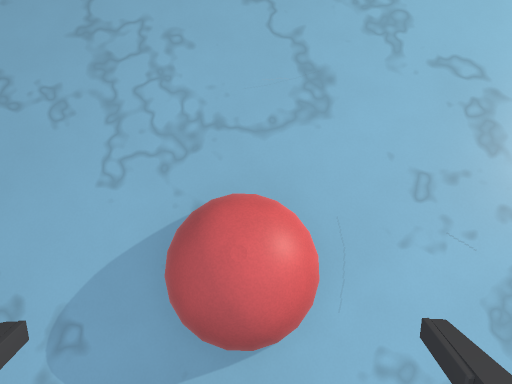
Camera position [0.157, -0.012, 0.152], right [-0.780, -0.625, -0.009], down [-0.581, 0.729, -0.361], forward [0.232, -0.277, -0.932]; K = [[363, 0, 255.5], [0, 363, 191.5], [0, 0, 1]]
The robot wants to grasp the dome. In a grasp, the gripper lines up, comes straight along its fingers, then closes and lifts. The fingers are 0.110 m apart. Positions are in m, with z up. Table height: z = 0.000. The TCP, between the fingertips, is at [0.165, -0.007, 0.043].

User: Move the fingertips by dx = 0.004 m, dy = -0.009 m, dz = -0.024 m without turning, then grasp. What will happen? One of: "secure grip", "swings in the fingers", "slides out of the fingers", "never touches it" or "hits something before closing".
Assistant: slides out of the fingers
